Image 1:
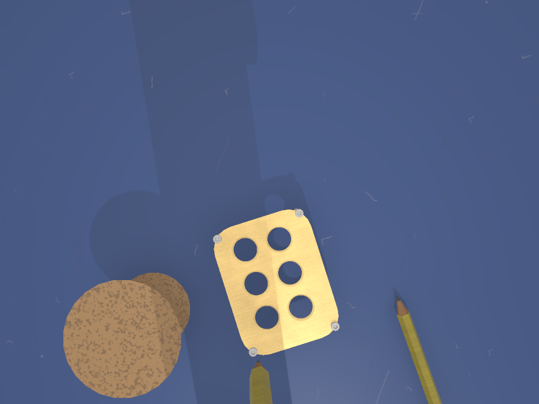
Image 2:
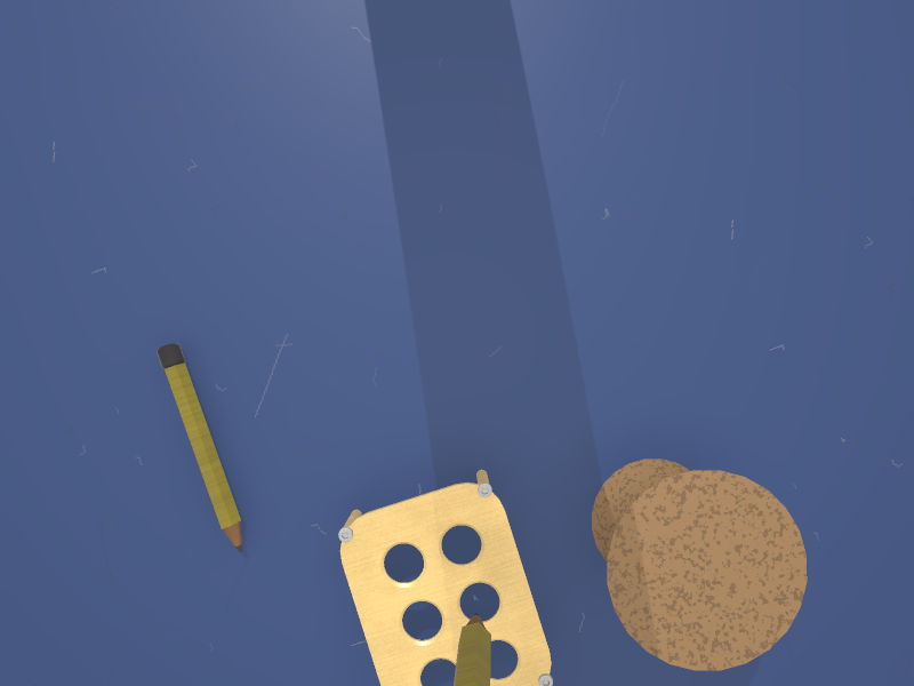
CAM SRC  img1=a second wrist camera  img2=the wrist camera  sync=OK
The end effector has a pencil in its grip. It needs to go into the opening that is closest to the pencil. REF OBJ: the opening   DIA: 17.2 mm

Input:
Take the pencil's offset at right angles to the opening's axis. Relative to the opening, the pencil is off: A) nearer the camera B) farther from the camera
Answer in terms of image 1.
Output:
B
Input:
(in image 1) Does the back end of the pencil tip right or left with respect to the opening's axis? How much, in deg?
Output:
4 degrees right
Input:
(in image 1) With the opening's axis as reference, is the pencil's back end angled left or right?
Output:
Right
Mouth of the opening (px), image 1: (266, 318)
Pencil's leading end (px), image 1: (258, 361)
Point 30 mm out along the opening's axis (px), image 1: (266, 336)
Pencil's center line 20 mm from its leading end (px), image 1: (259, 383)
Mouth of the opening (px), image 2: (461, 546)
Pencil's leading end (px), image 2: (476, 614)
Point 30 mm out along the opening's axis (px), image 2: (462, 578)
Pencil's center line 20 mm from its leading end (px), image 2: (473, 651)
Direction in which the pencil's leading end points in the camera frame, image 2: [0.07, 0.00, 1.00]
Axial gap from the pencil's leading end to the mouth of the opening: 58 mm
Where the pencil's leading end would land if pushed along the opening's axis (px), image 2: (470, 543)
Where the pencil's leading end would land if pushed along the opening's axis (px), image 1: (261, 319)
